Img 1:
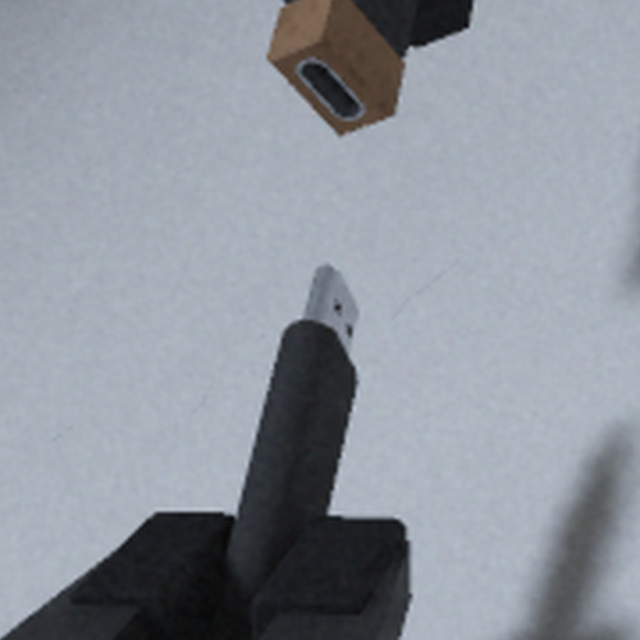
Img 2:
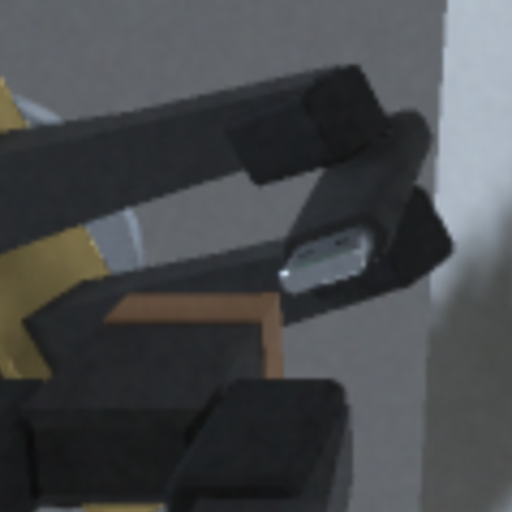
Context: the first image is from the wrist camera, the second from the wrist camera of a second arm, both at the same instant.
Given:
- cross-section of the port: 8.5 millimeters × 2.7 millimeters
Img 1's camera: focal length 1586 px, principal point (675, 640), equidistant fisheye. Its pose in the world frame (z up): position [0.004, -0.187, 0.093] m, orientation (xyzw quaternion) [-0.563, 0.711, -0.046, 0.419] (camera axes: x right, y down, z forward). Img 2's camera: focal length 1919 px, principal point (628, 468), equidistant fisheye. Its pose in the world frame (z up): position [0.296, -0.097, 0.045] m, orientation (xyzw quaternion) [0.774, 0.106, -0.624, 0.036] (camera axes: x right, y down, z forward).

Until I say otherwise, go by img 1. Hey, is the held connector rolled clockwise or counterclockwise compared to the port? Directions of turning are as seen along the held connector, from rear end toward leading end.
clockwise
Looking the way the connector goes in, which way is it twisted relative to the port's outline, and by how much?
Clockwise, 19°
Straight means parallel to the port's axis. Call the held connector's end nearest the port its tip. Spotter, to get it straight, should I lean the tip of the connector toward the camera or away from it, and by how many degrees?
Away from the camera, 4°
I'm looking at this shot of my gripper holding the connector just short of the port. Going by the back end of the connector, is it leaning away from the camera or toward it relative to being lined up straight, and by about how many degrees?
Away from the camera, 4°
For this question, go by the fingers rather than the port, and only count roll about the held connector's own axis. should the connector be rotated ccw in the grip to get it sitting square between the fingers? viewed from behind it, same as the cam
no
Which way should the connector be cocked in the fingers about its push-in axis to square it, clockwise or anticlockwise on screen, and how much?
clockwise, 7°
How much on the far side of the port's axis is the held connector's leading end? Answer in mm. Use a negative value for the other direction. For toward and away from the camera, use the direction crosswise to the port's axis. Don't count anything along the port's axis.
4
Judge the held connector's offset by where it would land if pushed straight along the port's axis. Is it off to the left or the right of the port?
right
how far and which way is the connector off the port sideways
5 mm right
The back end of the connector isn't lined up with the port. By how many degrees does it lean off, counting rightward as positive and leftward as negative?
-3°
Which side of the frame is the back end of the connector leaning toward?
Left
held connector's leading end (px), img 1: (338, 290)
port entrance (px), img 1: (330, 89)
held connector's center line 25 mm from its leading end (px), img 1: (280, 528)
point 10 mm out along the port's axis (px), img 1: (314, 163)
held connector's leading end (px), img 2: (322, 272)
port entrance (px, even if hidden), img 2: (206, 333)
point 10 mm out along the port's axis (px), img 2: (231, 300)
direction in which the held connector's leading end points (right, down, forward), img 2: [-0.02, 0.43, -0.90]
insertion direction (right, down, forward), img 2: [-0.01, 0.35, -0.94]
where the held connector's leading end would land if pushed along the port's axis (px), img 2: (280, 339)
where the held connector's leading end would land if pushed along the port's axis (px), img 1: (369, 126)
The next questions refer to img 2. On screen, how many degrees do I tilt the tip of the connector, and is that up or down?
5°, up
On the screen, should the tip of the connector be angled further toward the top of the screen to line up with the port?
Yes
